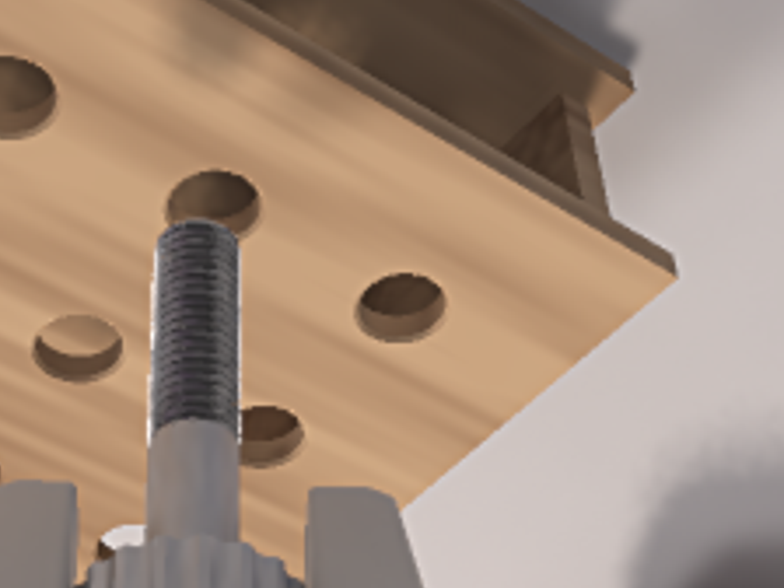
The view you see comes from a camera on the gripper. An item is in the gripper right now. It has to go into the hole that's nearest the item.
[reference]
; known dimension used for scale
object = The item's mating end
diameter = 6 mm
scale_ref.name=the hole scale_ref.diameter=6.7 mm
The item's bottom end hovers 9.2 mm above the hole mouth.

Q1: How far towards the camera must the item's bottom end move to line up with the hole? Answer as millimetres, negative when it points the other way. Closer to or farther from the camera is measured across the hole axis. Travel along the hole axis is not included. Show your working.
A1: Leading end at [197, 248], hole at [214, 208]
Gap along the axis ≈ 9.2 mm
Pushed straight in, it lands at [195, 159]
Its miss has a component of 50.2 px towards the camera
Scale that way ≈ 10.57 px/mm
Offset = 50.2 / 10.57 = 4.7 mm
Answer: -4.7
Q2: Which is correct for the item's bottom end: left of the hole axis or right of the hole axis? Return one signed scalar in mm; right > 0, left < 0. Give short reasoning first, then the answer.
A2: Leading end at [197, 248], hole at [214, 208]
Gap along the axis ≈ 9.2 mm
Pushed straight in, it lands at [195, 159]
Its miss has a component of 18.1 px left
Scale that way ≈ 13.97 px/mm
Offset = 18.1 / 13.97 = 1.3 mm
Answer: -1.3
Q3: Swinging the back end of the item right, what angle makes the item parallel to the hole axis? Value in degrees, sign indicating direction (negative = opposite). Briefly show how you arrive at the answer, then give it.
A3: Leading end at [197, 248]
20 mm back along its center line: [193, 467]
If it were straight, that would be at [204, 467]
The difference has a component of 10.8 px left
At about 16.05 px/mm, that's 10.8 / 16.05 = 0.7 mm
Its back end leans asin(0.7 / 20) = 2° that way, so its leading end points right
Answer: 2
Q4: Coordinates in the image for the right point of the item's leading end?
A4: [240, 247]
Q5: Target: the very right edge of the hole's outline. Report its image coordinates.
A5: [261, 207]
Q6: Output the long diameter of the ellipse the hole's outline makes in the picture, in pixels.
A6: 93 px
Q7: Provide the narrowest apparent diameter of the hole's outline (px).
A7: 69 px
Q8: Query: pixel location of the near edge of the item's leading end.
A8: [196, 216]
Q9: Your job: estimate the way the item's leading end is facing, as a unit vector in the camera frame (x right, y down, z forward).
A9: [0.00, -0.74, 0.67]
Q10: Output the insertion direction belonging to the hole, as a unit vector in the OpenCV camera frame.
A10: [-0.03, -0.74, 0.67]
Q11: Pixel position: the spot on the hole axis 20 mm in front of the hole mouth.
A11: [222, 410]
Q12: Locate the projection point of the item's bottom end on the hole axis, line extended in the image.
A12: [218, 297]
